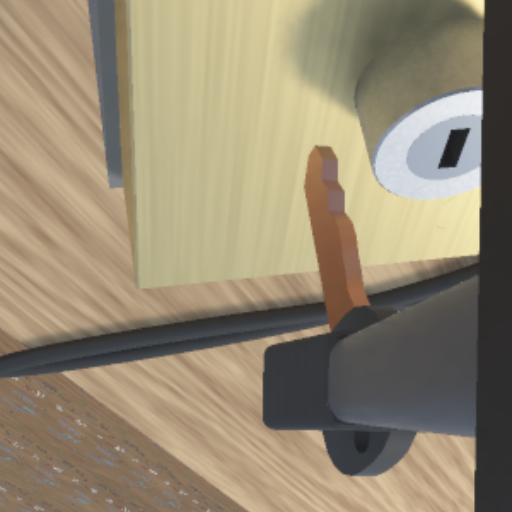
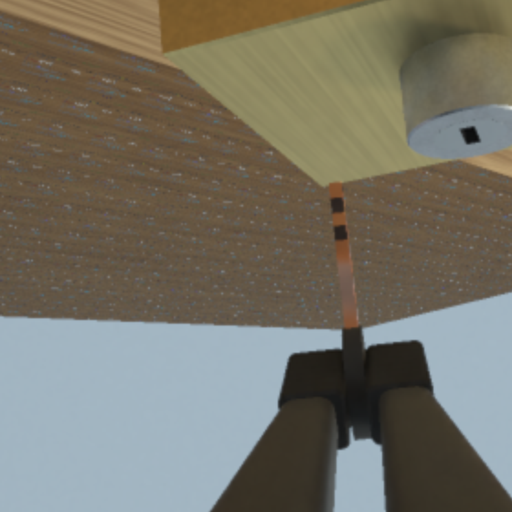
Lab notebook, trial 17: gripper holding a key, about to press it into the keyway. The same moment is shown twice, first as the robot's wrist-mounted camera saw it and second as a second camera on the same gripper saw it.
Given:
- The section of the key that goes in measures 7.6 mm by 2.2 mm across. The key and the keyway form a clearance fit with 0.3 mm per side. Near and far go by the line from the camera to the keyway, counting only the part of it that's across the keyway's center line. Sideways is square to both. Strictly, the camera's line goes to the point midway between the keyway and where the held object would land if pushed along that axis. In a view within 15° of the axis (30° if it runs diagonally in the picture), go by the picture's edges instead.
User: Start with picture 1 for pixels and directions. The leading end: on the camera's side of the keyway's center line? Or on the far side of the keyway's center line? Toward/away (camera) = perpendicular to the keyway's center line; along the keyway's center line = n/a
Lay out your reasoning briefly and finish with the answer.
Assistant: Picture 1: leading end at [319, 151], keyway at [453, 148]
Picture 2: leading end at [335, 183], keyway at [470, 135]
Let g be the gap along the axis, d the offset away from picture 1's camera, and s the offset to the right in picture 1
s ≈ -17.1 mm
In picture 1 it looks -5.8 mm out along the axis: 0.79 g + 0.61 d + 0.04 s = -5.8
In picture 2 it looks -24.2 mm across the axis (right is positive): 0.45 d + 0.89 s = -24.2
Solving: g = 8.9 mm, d = -20.0 mm
Final answer: camera's side
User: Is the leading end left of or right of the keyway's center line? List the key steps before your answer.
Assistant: Leading end at [319, 151], keyway at [453, 148]
Gap along the axis ≈ 8.7 mm
Pushed straight in, it lands at [307, 102]
Its miss has a component of 128.5 px left
Scale that way ≈ 7.52 px/mm
Offset = 128.5 / 7.52 = 17.1 mm
Final answer: left
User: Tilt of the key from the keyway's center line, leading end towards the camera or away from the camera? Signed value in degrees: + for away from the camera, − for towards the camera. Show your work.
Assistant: If it were straight, the key would be seen about 51° from end-on
It's seen about 55° from end-on
Its tail end leans 55 - 51 = 4° away from the camera, so its leading end points towards the camera
Final answer: -4
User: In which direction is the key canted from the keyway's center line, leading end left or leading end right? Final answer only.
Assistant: right
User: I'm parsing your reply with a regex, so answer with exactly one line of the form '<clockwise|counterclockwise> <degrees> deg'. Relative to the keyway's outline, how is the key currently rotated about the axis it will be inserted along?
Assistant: clockwise 15 deg
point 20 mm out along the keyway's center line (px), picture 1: [487, 260]
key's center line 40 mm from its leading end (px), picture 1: [373, 431]
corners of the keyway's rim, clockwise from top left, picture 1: [450, 129], [470, 127], [456, 166], [437, 168]
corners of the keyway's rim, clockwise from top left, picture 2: [458, 128], [474, 125], [481, 141], [466, 144]
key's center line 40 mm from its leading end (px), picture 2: [361, 412]
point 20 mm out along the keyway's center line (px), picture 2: [483, 240]
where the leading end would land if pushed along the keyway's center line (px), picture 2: [330, 136]
